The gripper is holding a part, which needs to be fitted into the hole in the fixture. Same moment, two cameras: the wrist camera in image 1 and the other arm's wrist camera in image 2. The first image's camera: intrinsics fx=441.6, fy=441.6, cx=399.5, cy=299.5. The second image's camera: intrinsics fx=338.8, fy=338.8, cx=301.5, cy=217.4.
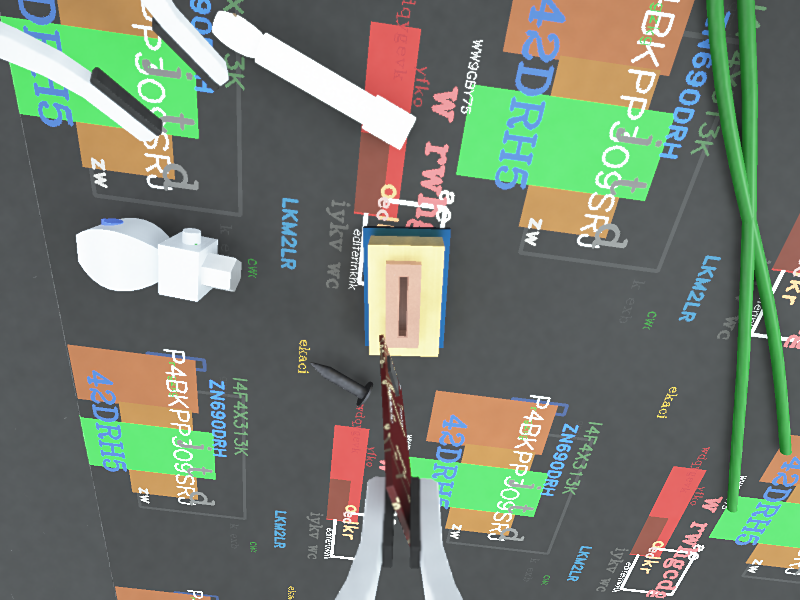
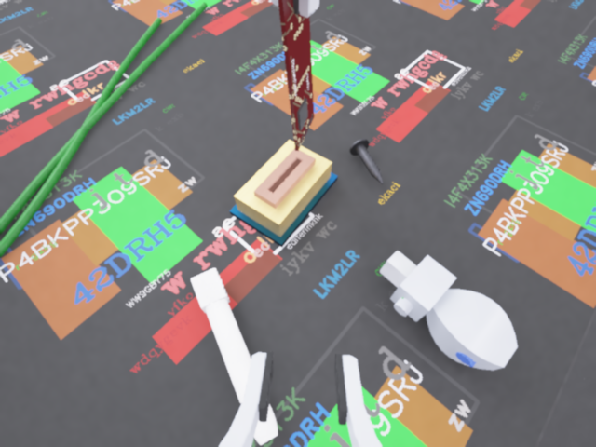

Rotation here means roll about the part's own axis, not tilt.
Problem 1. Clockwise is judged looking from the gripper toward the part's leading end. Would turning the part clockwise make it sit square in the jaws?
yes
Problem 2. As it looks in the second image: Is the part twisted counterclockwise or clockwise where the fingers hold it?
counterclockwise
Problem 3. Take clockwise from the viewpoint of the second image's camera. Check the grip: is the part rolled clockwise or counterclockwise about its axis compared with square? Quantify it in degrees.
16° counterclockwise
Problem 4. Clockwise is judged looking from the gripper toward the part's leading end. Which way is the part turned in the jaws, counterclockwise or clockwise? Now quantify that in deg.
16° counterclockwise
